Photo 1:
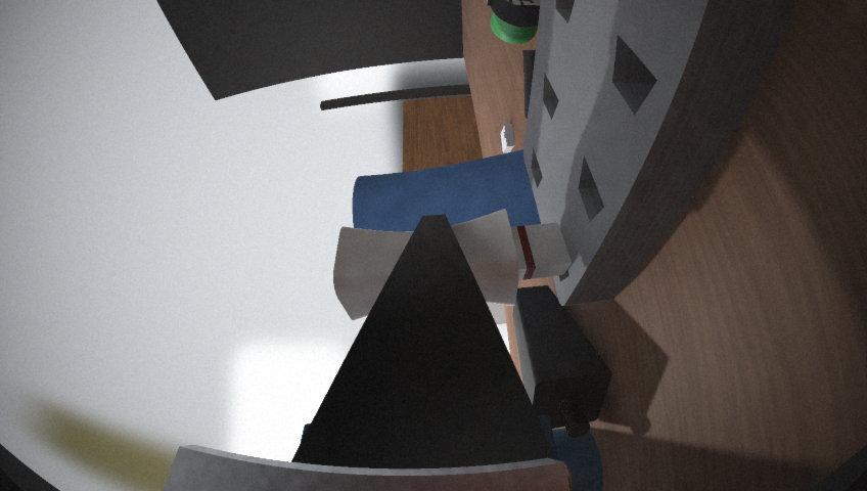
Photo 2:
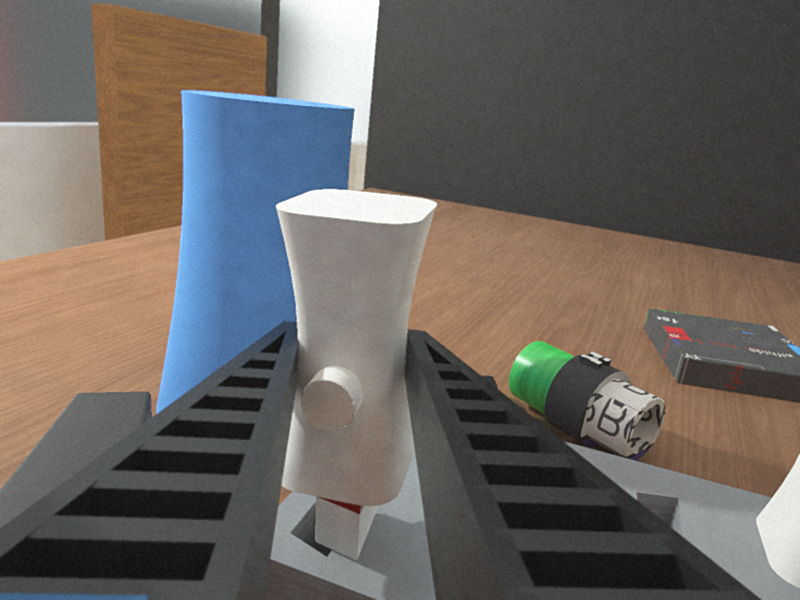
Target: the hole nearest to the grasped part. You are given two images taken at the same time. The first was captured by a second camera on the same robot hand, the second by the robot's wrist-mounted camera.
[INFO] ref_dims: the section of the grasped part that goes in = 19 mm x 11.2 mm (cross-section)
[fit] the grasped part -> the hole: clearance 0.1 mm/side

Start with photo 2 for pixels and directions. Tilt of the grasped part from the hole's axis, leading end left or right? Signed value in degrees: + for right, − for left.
2

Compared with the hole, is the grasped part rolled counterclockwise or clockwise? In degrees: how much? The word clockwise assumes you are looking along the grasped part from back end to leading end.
Counterclockwise, 8°

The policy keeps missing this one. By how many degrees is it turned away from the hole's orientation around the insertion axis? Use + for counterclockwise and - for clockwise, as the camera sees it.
8°

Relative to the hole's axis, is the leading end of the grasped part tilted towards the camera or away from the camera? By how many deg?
0°

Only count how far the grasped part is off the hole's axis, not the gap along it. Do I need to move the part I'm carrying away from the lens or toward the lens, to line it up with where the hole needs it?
I need to move it away from the lens.
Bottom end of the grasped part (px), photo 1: (562, 251)
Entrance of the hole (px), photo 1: (560, 260)
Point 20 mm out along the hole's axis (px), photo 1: (509, 264)
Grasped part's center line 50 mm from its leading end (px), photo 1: (426, 266)
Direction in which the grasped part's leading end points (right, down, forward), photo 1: [0.99, -0.10, -0.06]
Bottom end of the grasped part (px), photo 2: (345, 529)
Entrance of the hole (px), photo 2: (323, 523)
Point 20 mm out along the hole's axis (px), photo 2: (329, 454)
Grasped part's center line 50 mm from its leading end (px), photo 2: (354, 339)
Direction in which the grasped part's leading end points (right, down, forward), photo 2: [-0.07, 0.94, 0.33]
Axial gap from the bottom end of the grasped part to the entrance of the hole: 0 mm
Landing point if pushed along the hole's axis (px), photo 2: (345, 530)
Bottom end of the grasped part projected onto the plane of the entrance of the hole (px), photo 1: (563, 251)

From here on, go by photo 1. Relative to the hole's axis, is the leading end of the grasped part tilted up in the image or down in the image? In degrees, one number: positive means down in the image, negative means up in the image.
-2

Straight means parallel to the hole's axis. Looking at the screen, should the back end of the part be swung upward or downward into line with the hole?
upward
